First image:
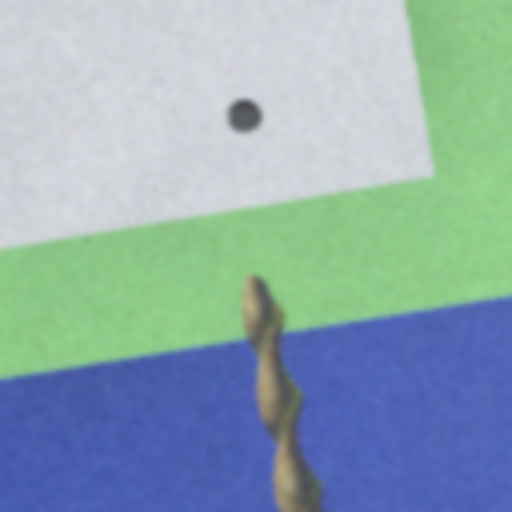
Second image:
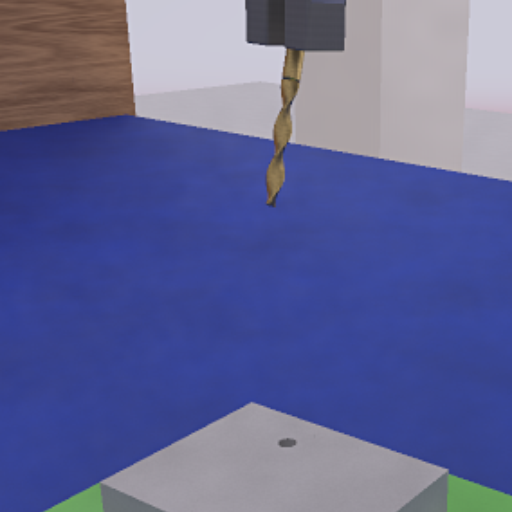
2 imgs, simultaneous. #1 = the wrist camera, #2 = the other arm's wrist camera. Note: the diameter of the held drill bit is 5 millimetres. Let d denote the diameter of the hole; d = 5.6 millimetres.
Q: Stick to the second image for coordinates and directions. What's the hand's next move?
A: Tilt the held drill bit's back end 11° left and 21° towards the camera, pivoting on its leading end. Shift the held drill bit 2 mm right and 3 mm towards the camera. Then slide it straight in.
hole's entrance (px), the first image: (244, 116)
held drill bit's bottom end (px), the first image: (258, 288)
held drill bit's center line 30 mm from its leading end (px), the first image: (299, 490)
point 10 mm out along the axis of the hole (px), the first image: (242, 135)
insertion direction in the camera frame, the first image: [0.03, -0.22, 0.98]
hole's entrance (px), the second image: (287, 442)
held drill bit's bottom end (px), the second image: (270, 205)
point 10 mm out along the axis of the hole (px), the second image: (286, 412)
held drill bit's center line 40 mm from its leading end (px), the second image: (294, 58)
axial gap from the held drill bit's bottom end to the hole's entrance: 71 mm
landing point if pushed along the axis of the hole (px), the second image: (278, 438)
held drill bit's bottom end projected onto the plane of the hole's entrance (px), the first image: (268, 114)
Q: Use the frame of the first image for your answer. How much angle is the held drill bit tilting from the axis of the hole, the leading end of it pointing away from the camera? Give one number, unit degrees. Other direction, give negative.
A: -21
